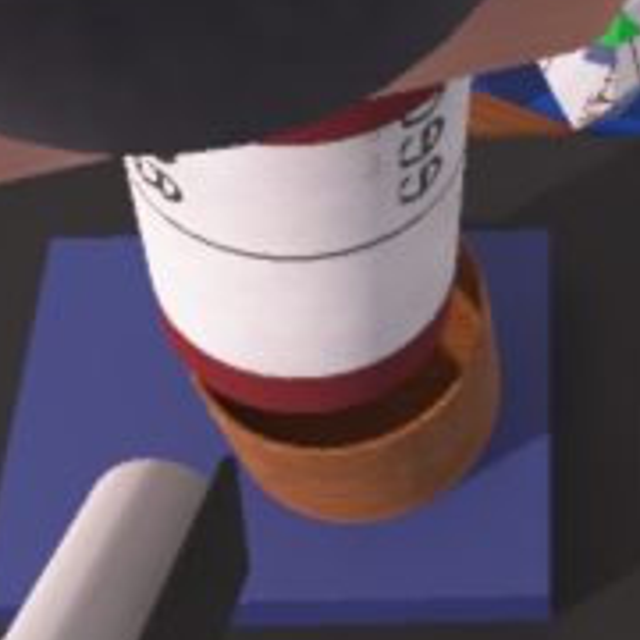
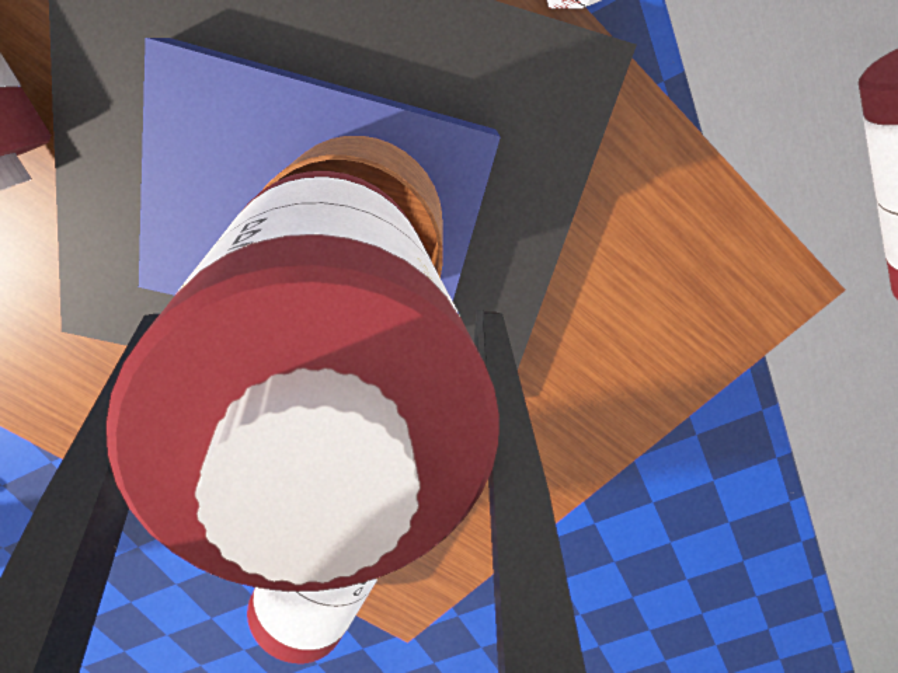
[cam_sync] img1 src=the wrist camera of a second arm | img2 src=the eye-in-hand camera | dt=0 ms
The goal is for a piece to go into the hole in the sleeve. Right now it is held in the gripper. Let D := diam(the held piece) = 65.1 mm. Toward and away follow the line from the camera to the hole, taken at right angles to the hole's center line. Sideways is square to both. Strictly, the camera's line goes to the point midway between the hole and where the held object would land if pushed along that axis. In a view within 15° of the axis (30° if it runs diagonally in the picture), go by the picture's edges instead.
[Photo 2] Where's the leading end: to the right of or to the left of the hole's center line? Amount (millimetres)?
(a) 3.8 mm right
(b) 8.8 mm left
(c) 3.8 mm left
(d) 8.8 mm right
c
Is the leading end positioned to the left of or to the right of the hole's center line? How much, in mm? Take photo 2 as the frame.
3.8 mm left
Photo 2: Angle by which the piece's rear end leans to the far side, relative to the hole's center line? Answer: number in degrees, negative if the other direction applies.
-7.5
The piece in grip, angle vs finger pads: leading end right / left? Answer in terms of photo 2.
left
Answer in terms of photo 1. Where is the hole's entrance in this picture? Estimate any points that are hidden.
x=336, y=312
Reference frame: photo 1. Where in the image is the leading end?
x=309, y=292
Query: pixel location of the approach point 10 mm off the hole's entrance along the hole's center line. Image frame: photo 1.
x=328, y=292
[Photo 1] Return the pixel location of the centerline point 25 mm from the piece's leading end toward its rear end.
x=304, y=227
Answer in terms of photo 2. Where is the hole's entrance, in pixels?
x=344, y=256
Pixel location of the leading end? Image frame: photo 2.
x=327, y=267
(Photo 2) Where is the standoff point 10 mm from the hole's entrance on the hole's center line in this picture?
x=340, y=266
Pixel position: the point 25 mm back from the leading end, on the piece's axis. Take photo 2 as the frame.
x=325, y=290
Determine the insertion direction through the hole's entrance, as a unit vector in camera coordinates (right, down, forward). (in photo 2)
[-0.01, -0.45, 0.89]
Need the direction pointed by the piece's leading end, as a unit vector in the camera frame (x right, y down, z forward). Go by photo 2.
[-0.17, -0.39, 0.91]
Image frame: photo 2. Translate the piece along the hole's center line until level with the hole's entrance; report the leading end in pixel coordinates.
x=333, y=255
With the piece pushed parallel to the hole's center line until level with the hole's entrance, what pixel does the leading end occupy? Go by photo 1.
x=318, y=316
